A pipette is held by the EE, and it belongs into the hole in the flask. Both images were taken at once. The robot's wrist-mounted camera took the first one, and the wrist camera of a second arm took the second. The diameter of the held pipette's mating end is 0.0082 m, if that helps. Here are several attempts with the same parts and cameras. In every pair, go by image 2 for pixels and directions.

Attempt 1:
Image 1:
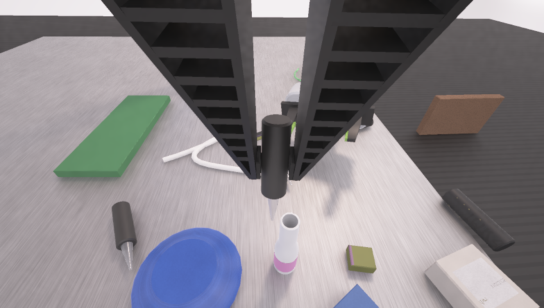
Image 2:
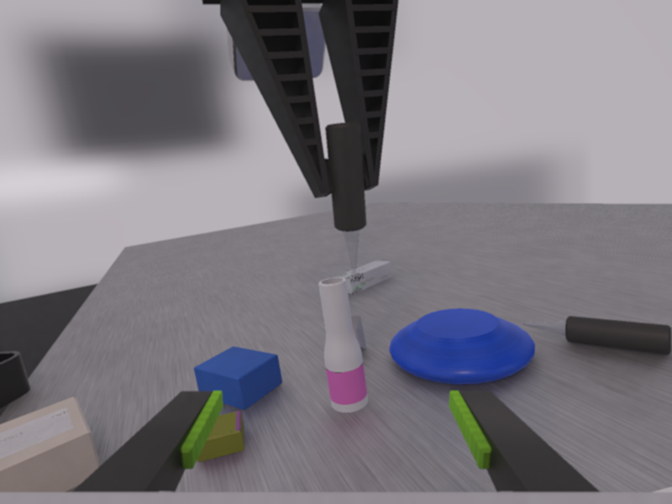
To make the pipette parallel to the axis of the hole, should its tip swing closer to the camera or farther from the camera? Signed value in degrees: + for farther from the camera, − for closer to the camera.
-10
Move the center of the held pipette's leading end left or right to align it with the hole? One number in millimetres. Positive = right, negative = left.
-10.6
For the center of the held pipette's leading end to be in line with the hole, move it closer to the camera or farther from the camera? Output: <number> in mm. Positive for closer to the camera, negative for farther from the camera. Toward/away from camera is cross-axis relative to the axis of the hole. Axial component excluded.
3.8
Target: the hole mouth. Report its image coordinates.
[332, 280]
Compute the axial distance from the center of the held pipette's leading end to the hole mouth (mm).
1.3 mm

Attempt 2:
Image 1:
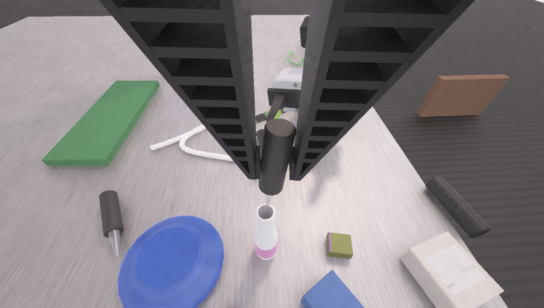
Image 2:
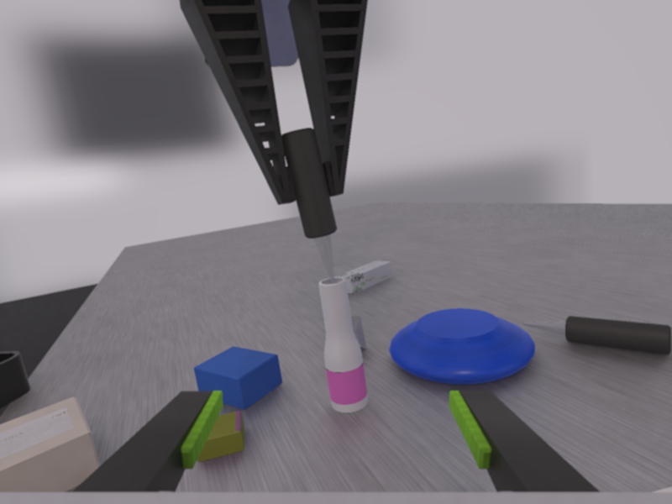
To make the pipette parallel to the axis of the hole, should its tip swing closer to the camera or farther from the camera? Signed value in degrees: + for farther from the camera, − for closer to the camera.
-2
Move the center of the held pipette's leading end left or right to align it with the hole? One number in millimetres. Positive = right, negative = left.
-0.3
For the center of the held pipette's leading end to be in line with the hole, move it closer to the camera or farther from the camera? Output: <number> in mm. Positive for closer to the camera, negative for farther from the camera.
-4.2
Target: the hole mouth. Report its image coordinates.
[332, 280]
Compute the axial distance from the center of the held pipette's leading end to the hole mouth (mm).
0.2 mm

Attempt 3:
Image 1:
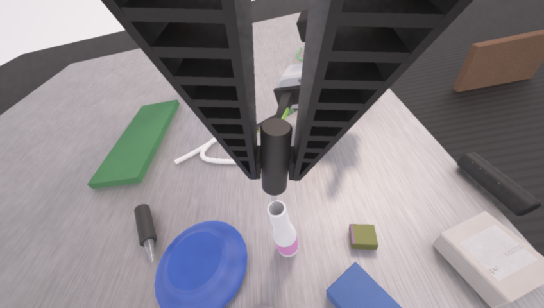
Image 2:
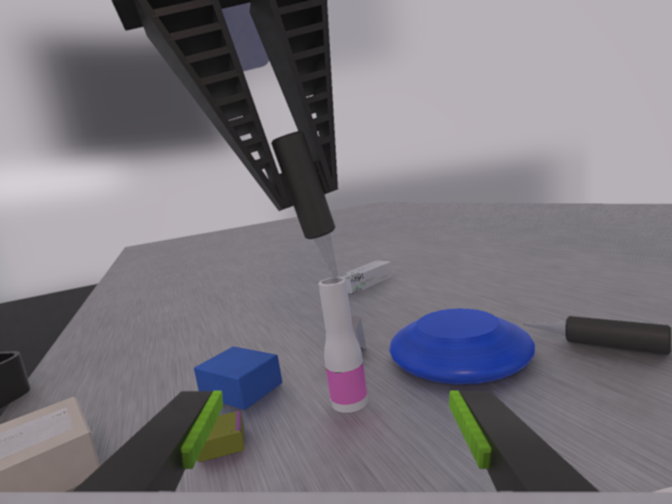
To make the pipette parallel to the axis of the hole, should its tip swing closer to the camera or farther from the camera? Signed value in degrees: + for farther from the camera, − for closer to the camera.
-3
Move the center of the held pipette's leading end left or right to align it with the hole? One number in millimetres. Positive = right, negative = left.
-2.2
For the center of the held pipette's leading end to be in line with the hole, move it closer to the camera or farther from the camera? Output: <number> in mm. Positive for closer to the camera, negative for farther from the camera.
-0.9
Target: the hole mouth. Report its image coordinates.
[332, 280]
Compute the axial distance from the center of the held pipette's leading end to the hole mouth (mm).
0.3 mm
